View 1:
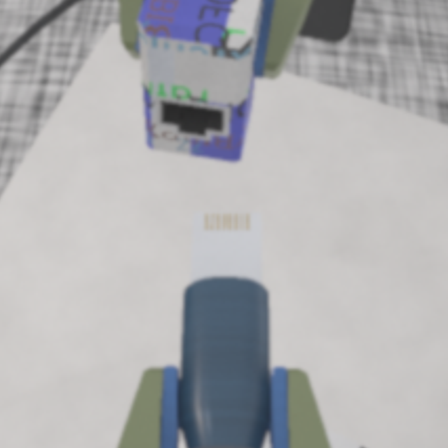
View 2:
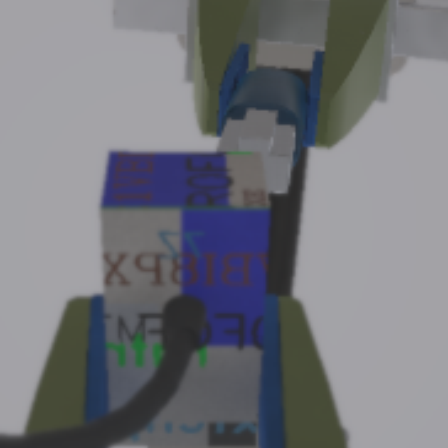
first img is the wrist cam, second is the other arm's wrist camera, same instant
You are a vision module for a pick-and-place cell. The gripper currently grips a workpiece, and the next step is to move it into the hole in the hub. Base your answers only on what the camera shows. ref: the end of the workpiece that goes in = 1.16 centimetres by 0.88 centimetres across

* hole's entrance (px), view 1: (192, 116)
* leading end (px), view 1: (227, 222)
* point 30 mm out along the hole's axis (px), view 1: (158, 252)
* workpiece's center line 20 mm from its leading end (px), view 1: (225, 322)
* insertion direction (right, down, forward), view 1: [0.17, -0.89, 0.41]
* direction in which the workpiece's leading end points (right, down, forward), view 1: [0.01, -0.87, 0.49]
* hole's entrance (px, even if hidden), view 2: (184, 242)
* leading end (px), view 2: (251, 171)
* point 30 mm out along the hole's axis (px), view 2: (185, 149)
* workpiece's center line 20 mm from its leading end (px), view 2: (263, 130)
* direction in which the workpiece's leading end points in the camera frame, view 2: [-0.17, 0.41, -0.90]
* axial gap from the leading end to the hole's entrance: 21.7 mm
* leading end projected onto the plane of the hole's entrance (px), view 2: (261, 241)
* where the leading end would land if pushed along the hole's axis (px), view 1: (247, 125)

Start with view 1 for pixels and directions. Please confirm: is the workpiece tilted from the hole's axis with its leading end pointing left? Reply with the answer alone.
yes

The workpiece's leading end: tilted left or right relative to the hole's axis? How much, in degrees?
8.6 degrees left

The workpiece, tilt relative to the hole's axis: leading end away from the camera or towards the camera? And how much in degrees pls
6.1 degrees away

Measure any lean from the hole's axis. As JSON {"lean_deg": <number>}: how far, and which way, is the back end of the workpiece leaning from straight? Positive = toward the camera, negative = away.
{"lean_deg": 6.1}

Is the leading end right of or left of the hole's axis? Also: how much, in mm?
10.4 mm right

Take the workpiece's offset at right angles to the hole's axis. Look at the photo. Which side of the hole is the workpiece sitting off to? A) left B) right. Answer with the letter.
B

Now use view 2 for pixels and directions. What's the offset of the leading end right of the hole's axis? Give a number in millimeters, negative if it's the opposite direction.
10.4

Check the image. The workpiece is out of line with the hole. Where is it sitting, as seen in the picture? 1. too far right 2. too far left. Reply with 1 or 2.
1
